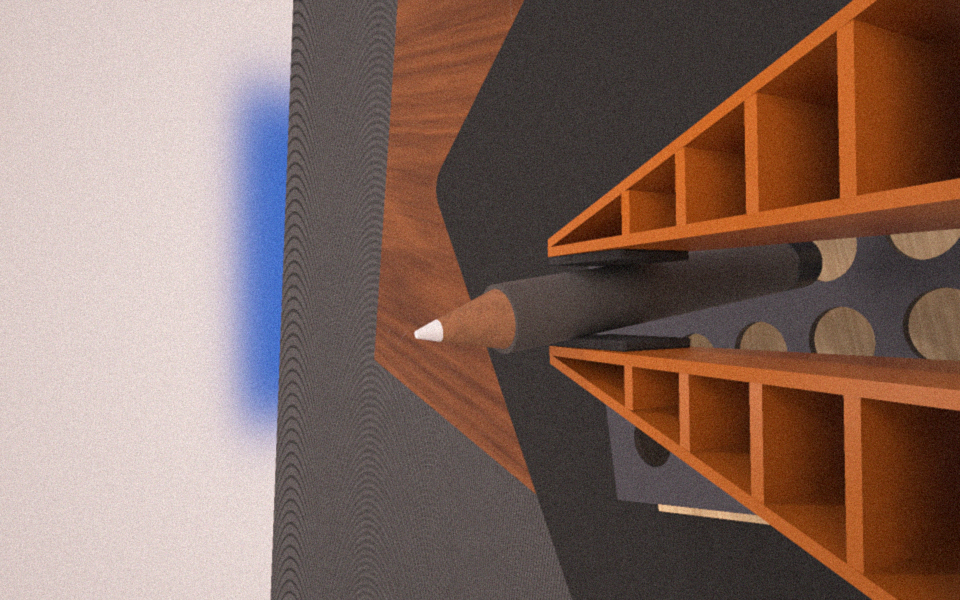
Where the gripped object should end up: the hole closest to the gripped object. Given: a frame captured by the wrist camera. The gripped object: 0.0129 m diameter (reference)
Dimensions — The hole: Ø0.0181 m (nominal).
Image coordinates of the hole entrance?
[823, 247]

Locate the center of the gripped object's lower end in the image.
[800, 261]

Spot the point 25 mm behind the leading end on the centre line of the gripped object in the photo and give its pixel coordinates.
[733, 274]

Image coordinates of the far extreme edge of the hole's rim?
[793, 246]

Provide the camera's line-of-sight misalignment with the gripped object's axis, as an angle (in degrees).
35 deg

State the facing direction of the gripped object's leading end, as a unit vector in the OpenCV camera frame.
[0.85, -0.15, 0.50]

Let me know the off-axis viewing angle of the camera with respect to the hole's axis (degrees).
34 deg

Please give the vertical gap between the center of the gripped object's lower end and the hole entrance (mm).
15.4 mm

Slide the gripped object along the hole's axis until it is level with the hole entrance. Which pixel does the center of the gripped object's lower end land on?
[838, 262]

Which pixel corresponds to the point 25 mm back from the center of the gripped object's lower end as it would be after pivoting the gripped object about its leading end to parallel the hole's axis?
[731, 259]

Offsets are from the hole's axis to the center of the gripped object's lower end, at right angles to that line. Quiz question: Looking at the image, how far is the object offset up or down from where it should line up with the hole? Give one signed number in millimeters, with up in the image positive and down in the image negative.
-3.8 mm

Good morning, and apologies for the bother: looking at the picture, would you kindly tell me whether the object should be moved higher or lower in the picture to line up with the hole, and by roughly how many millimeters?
Higher, by 3.8 mm

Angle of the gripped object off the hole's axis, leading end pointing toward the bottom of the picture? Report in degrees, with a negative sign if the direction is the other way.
-8

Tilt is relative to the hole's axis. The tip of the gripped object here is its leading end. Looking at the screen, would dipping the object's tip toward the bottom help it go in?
Yes

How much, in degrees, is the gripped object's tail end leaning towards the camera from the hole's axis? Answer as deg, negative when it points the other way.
1

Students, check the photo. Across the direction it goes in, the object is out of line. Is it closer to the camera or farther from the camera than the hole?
Closer

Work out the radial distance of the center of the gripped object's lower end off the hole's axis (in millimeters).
5.9 mm
